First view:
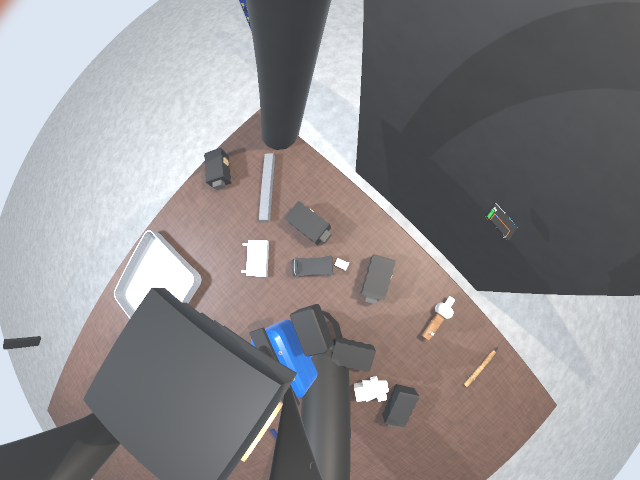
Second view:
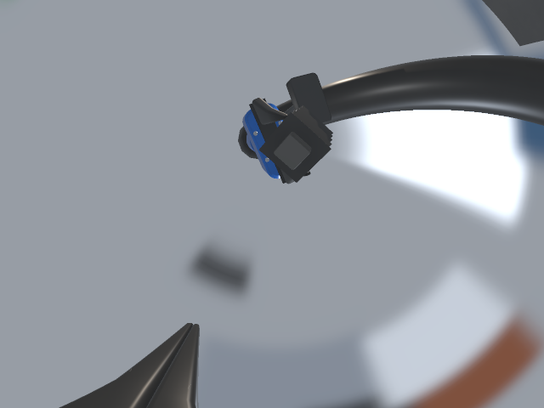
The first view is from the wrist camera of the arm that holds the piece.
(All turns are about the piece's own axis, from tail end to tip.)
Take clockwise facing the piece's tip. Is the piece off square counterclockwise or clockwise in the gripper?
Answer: Counterclockwise
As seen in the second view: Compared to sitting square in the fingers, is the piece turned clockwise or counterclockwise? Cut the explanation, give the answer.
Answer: Counterclockwise
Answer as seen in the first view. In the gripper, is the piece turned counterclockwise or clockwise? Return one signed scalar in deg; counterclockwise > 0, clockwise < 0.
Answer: -28
